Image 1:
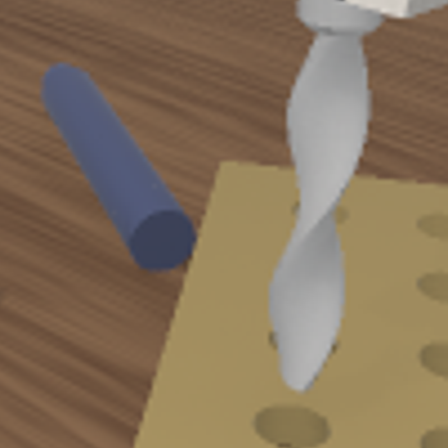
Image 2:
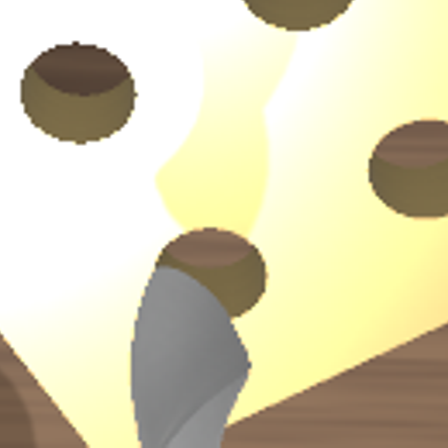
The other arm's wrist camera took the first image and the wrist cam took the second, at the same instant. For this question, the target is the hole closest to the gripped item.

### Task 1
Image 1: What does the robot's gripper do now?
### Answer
Tilt the gripped item's tail end 4 degrees toward the camera, pivoting on its leading end. Shift the gripped item 2.4 mm toward the camera. Then slide it straight in.
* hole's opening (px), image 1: (291, 426)
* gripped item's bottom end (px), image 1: (297, 372)
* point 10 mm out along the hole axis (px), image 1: (301, 351)
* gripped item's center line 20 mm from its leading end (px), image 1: (316, 206)
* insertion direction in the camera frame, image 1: [-0.04, 0.87, 0.49]
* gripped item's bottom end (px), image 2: (192, 307)
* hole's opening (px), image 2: (210, 275)
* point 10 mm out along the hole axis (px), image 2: (214, 378)
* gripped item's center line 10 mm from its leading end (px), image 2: (188, 411)
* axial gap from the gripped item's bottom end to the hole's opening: 5.6 mm
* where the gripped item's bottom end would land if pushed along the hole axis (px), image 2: (191, 253)
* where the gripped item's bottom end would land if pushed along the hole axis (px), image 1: (292, 413)
